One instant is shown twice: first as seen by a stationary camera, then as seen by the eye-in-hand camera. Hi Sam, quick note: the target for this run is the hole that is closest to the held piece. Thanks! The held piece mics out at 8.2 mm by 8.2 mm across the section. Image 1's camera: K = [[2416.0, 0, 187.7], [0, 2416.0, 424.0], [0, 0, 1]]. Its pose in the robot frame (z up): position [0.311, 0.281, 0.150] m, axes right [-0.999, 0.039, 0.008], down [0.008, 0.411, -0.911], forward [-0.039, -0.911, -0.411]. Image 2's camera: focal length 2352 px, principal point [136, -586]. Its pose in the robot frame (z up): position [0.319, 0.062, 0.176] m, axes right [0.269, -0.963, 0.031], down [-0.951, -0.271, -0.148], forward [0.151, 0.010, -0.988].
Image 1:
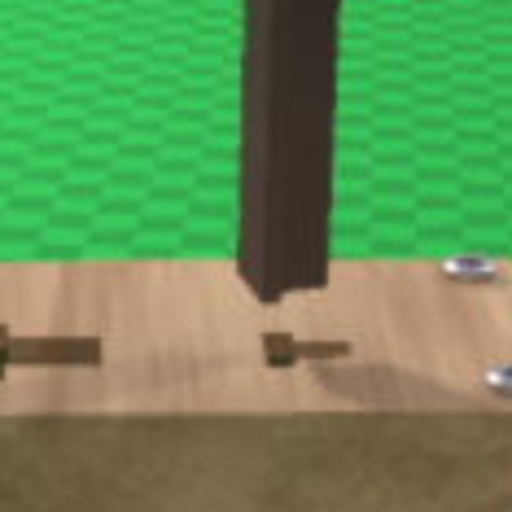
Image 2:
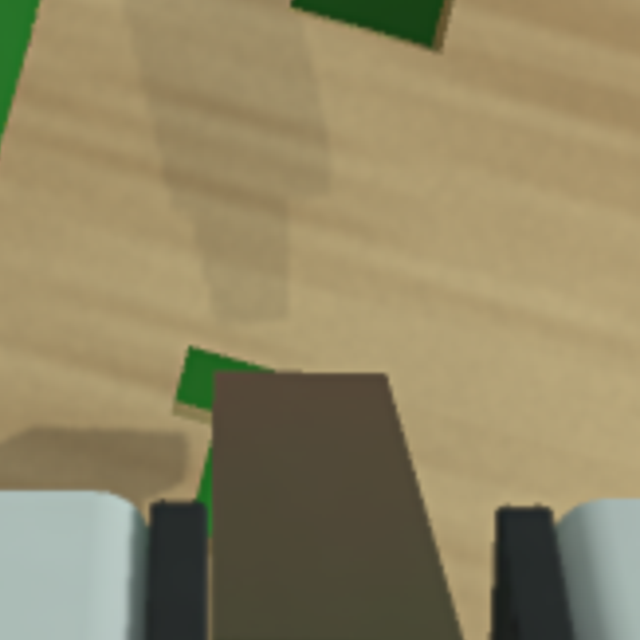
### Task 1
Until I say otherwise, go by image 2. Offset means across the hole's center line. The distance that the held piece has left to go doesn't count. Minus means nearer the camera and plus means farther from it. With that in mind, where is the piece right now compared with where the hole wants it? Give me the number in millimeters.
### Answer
-1.4 mm
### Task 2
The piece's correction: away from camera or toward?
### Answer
Away from the camera.
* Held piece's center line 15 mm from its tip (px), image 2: [312, 560]
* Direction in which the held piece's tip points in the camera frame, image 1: [-0.01, 0.88, 0.47]
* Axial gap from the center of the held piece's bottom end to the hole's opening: 6.8 mm
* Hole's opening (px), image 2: [253, 465]
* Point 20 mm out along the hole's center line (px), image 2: [292, 605]
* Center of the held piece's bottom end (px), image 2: [300, 461]
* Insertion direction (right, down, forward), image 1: [-0.01, 0.91, 0.41]
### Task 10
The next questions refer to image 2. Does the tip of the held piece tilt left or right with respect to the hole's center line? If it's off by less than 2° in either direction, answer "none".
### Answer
Right
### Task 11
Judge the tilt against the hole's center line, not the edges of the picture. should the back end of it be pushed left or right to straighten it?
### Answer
right
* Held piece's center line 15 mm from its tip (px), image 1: [290, 153]
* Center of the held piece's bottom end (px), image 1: [285, 286]
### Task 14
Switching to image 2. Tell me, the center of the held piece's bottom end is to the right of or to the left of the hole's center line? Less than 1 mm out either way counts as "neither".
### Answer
Right
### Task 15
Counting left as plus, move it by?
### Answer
2.2 mm
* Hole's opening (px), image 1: [307, 349]
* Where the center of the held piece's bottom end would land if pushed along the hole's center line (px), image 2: [286, 422]
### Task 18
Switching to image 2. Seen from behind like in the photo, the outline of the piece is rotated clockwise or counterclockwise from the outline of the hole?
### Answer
counterclockwise
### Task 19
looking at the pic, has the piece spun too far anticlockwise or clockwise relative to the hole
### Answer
anticlockwise
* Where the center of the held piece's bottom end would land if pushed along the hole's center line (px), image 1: [284, 345]
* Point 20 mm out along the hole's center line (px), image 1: [313, 169]
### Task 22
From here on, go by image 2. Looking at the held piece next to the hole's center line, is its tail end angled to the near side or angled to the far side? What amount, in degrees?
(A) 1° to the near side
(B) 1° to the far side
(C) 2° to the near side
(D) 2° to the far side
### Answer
C
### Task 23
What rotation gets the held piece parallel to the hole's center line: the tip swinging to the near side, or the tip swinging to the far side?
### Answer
Near side
